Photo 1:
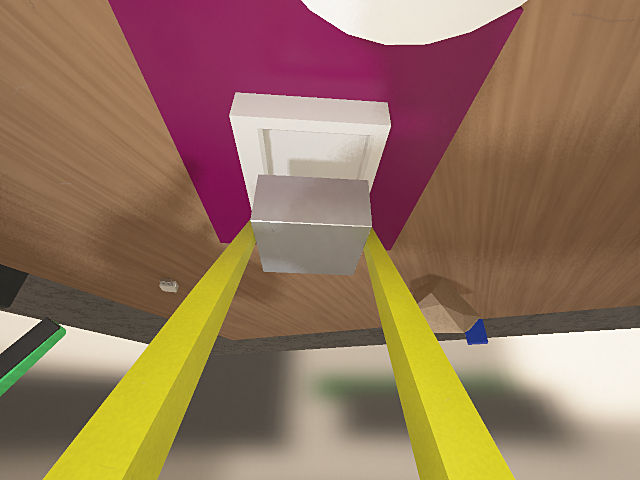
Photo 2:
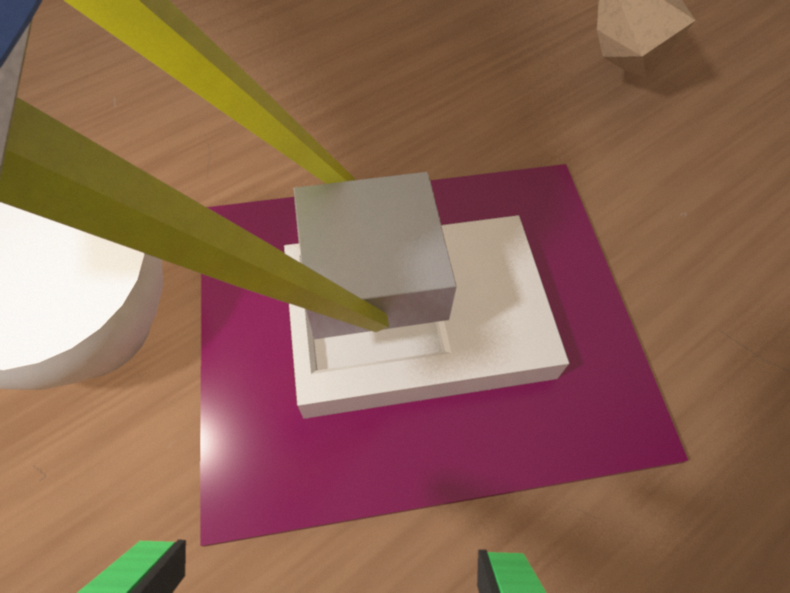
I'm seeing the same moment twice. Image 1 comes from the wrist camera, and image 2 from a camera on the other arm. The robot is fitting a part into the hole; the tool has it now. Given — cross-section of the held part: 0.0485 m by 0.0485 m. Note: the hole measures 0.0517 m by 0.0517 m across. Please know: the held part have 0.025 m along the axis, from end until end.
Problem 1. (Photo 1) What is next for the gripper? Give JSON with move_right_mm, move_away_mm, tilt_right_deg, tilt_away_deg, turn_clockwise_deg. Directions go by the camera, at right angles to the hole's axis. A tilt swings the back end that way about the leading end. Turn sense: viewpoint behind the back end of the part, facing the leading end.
{"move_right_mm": 0.6, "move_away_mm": -0.8, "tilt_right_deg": 0, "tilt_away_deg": 0, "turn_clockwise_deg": 0}
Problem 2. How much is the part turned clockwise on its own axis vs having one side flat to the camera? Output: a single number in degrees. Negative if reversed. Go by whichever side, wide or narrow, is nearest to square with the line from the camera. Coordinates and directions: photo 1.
1
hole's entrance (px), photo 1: (314,173)
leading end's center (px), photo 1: (311,209)
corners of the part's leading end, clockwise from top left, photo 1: (258,173), (368,179), (351,236), (268,232)
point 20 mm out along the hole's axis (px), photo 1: (313,202)
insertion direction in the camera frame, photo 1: [0.02, -0.86, 0.51]
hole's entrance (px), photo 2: (371,301)
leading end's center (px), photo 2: (372,272)
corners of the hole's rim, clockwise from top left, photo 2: (304,258), (421,242), (445,349), (315,368)
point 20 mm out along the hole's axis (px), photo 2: (370,277)
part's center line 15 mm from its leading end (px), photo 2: (371,250)
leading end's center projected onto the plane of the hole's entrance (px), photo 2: (374,302)
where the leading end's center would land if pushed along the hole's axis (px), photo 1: (313,174)
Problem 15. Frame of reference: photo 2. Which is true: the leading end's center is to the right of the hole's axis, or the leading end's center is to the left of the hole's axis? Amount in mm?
0.9 mm right
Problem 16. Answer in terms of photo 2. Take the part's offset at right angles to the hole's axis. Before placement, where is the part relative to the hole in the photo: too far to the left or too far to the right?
It's too far to the right.
